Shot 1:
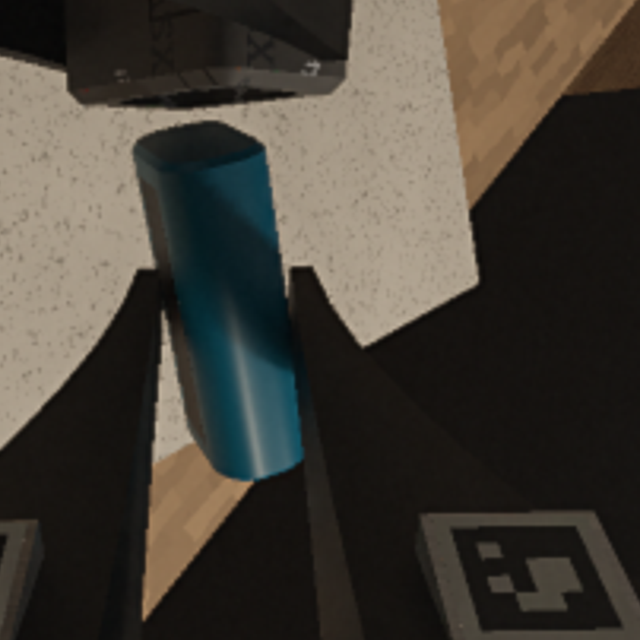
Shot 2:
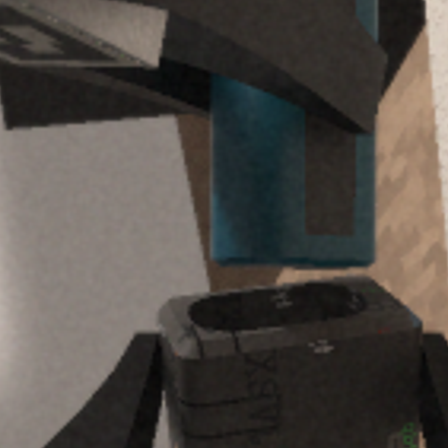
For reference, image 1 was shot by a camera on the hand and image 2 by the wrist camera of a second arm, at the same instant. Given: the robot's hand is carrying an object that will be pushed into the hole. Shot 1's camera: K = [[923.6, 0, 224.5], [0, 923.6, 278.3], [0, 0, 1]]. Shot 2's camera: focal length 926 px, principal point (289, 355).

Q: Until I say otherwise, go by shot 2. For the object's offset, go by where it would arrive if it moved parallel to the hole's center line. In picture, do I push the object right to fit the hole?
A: No
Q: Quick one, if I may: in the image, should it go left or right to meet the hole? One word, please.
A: left
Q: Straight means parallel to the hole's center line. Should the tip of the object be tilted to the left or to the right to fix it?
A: The tip should be tilted to the right.
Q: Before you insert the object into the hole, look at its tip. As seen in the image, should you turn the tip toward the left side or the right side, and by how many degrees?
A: The right side, 2 degrees
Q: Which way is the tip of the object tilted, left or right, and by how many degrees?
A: Left, 2 degrees
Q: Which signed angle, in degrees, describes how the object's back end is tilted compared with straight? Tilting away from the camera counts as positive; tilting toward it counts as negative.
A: +19°
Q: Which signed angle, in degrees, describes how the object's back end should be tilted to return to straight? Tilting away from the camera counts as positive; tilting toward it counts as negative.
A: -19°
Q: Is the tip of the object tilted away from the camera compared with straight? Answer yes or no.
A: no
